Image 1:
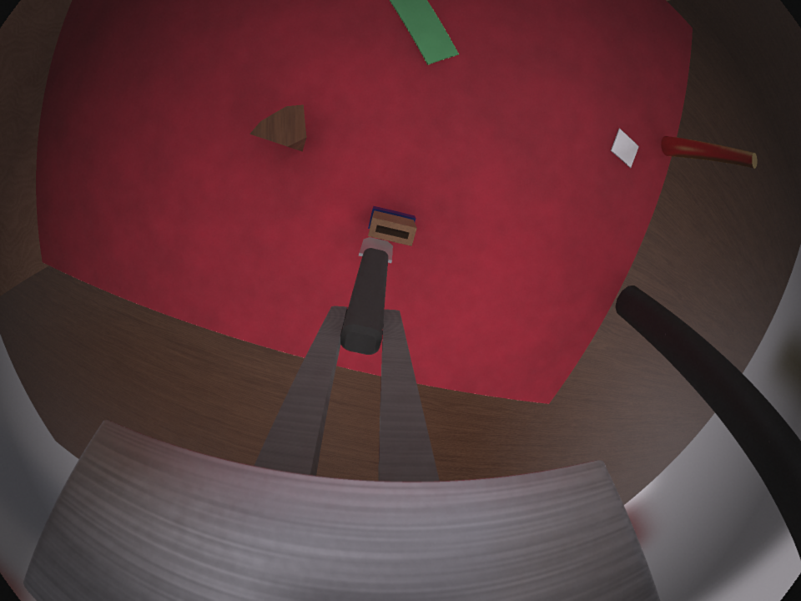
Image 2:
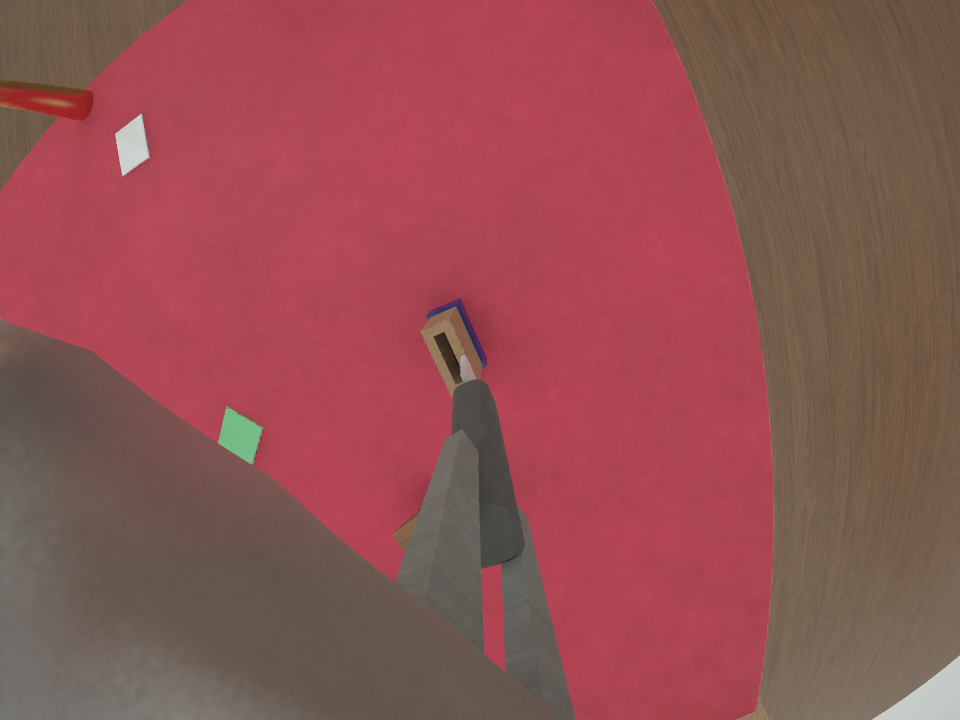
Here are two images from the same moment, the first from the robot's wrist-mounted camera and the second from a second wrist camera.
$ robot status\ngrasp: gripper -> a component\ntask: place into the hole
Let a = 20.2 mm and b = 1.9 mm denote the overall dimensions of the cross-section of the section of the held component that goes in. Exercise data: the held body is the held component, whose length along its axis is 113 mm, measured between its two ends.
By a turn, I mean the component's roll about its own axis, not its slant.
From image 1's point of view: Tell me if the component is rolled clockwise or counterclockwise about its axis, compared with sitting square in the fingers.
clockwise
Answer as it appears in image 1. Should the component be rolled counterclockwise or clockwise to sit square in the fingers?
counterclockwise
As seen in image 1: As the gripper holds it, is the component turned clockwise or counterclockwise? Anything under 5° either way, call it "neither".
clockwise
